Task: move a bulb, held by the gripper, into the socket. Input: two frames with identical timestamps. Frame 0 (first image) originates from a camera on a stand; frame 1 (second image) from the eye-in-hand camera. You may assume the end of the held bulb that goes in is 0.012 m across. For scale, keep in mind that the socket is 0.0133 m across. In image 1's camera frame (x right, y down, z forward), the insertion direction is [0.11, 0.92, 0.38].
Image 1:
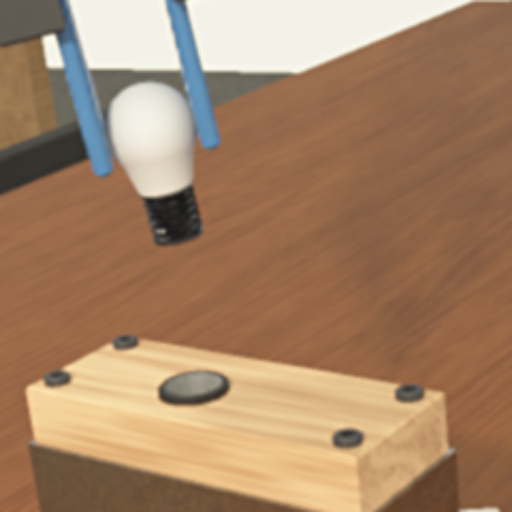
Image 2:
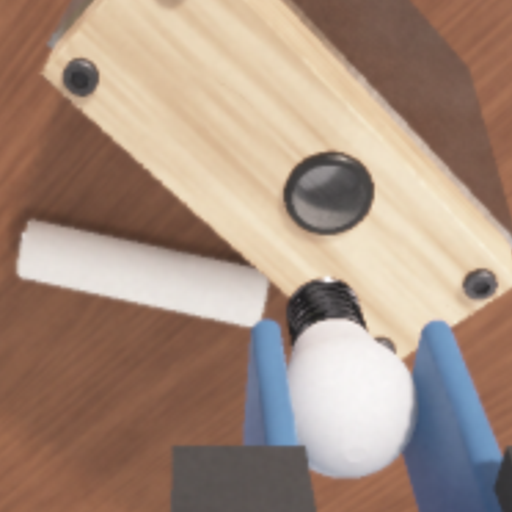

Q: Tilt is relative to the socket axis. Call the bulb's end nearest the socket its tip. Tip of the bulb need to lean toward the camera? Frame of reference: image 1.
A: Yes
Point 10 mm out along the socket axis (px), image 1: (187, 343)
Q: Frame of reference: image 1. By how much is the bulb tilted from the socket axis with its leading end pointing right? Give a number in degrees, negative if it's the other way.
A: 7
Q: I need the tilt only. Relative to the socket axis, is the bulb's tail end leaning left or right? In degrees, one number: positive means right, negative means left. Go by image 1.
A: -7
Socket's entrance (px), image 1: (193, 383)
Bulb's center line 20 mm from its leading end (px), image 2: (340, 385)
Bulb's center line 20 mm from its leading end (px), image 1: (156, 150)
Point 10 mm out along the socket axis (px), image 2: (328, 225)
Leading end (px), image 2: (322, 307)
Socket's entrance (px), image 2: (328, 197)
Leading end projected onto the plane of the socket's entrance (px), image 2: (322, 196)
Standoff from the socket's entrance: 35.2 mm
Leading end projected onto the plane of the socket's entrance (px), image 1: (198, 383)
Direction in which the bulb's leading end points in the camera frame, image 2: [0.00, -0.63, 0.78]
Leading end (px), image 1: (179, 236)
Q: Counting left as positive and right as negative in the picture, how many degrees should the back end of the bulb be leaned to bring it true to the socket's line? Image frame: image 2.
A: 7°
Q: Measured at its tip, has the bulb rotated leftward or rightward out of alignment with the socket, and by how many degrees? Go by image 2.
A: Leftward, 7°
